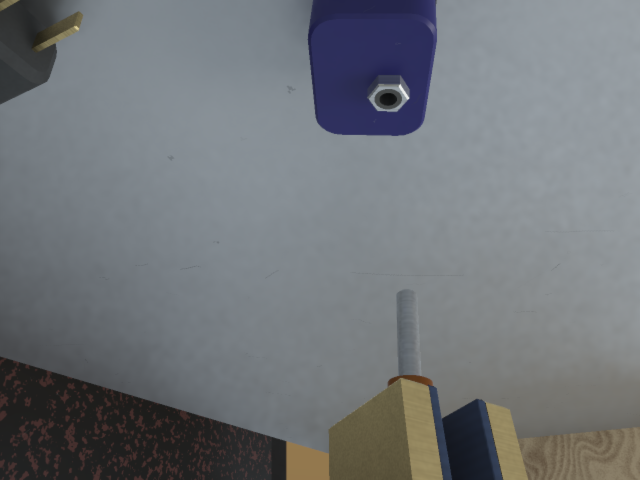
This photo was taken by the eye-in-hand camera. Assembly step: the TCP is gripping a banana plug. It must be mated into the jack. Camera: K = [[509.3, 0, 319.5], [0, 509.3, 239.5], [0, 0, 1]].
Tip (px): [406, 292]
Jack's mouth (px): [388, 99]
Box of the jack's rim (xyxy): [379, 92, 396, 105]
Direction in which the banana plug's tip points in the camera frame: [0.06, -0.81, 0.59]
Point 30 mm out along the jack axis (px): [385, 194]
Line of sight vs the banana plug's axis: 60°
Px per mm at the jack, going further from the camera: 2.9
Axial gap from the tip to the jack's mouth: 56.5 mm
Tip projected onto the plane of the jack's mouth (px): [406, 84]

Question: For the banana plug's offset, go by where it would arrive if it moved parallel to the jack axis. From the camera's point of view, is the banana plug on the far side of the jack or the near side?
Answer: The near side

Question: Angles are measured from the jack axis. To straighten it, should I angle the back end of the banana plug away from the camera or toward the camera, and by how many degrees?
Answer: Away from the camera, 6 degrees

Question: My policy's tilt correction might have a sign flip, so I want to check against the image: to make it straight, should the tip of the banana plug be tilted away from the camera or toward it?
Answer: The tip should be tilted toward the camera.

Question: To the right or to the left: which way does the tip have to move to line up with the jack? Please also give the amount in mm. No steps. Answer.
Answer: 4.5 mm left

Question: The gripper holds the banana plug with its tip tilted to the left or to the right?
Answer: The tip is tilted to the left.

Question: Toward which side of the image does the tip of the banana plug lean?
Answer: Left
